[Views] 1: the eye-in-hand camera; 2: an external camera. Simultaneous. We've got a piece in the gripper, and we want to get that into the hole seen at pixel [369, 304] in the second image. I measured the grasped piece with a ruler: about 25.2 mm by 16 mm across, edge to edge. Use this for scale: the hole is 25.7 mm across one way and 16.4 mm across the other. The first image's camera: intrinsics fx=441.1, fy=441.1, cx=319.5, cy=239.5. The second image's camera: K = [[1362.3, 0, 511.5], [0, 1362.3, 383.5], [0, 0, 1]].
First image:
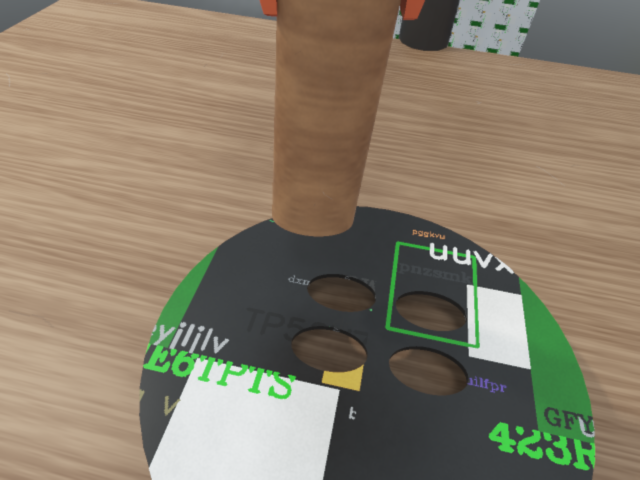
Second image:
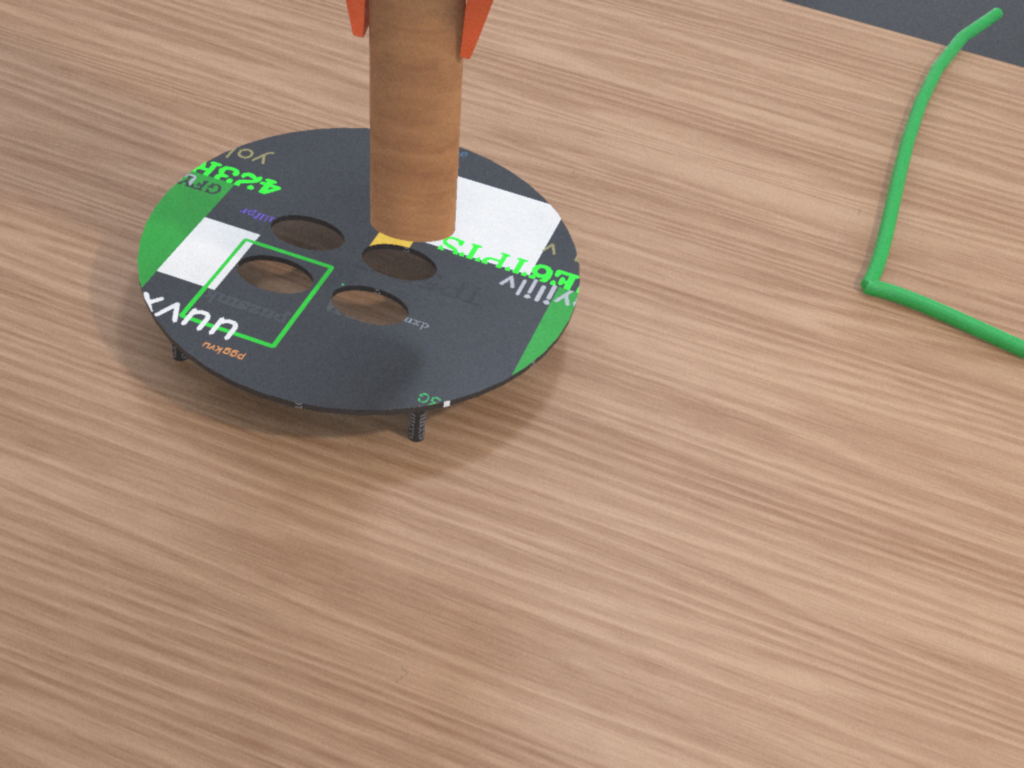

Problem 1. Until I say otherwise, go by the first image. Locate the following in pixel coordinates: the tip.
(312, 217)
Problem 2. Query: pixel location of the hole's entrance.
(341, 292)
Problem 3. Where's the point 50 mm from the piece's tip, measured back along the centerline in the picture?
(331, 60)
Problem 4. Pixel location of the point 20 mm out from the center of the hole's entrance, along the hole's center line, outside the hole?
(346, 256)
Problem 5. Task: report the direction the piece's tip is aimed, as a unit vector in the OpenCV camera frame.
[-0.10, 0.67, 0.73]
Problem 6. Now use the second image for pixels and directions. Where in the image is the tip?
(412, 224)
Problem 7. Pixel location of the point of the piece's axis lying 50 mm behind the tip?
(415, 75)
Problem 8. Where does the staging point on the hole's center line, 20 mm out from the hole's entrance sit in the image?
(372, 255)
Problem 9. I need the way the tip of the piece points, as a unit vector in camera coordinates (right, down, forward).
[-0.07, 0.72, 0.69]
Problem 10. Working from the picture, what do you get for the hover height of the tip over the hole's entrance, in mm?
36 mm
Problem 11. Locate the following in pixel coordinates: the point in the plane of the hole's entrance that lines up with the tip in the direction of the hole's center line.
(406, 315)
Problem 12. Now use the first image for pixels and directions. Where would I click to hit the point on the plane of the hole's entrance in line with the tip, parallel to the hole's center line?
(308, 286)
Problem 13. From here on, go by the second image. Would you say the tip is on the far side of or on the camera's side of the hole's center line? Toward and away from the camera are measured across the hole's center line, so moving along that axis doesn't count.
camera's side
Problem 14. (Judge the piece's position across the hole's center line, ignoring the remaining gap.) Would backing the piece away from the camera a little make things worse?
No
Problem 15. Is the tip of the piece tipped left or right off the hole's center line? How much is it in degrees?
right, 2.3°
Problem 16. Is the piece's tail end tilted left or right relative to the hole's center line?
left
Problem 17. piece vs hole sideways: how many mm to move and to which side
12 mm, left
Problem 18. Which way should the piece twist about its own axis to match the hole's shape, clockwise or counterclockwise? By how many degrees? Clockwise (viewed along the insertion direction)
clockwise, 11.3°
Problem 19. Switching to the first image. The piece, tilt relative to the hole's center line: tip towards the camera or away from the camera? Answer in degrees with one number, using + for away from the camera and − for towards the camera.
0.1
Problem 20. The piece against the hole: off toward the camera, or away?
away
